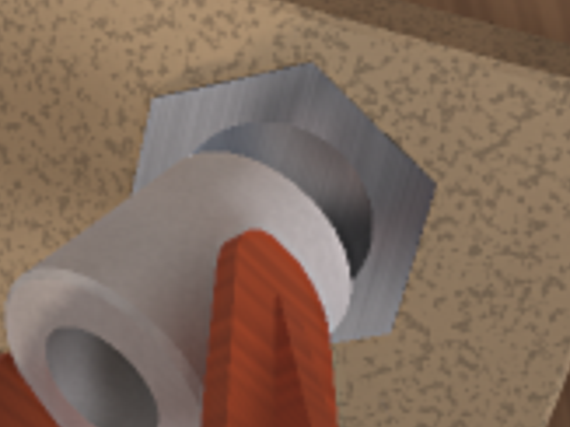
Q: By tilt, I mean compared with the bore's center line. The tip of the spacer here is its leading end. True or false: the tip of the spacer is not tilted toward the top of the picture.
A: False
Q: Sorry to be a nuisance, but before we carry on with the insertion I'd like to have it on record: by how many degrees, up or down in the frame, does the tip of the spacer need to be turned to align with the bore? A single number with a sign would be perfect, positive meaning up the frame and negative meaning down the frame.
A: -12.0°
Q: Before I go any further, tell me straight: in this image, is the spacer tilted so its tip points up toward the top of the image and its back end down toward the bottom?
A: Yes
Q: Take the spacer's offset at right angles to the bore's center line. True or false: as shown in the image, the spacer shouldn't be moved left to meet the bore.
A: False
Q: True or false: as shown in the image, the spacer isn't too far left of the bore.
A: True
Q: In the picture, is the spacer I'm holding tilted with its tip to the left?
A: No
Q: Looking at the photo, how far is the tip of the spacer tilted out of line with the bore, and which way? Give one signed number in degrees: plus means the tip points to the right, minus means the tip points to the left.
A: 17.3°
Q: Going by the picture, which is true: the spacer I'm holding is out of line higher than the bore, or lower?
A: higher
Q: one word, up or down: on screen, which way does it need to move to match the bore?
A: down
